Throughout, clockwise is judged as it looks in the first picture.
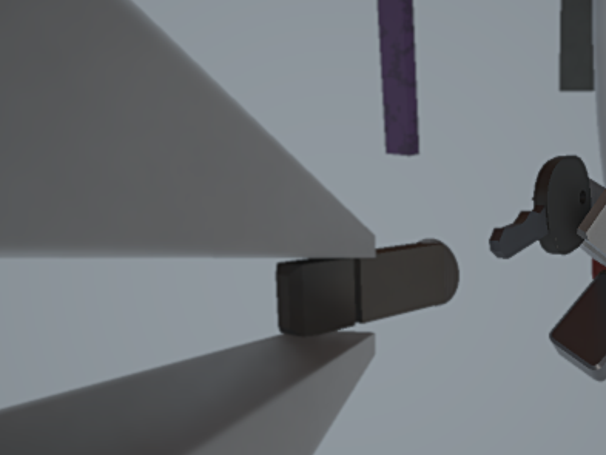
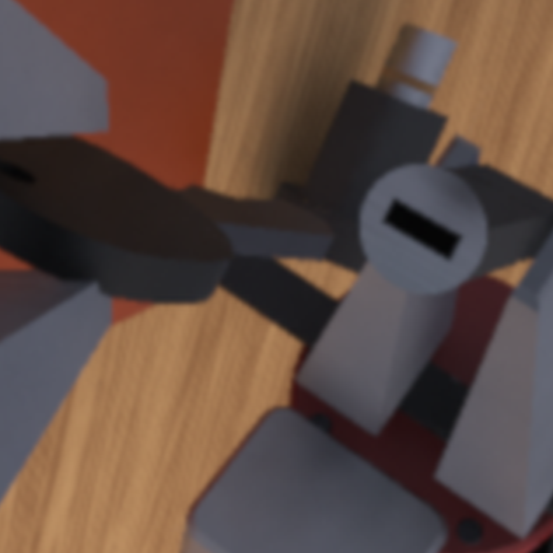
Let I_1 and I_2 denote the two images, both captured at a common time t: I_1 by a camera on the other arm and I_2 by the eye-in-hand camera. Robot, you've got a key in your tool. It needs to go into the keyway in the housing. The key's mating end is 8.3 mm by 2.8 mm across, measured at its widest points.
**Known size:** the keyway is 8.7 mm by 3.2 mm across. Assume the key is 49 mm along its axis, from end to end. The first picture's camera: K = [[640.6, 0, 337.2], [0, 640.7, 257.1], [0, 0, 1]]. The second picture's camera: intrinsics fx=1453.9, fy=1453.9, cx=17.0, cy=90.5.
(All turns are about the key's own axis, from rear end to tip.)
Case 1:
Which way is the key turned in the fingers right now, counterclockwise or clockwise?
counterclockwise
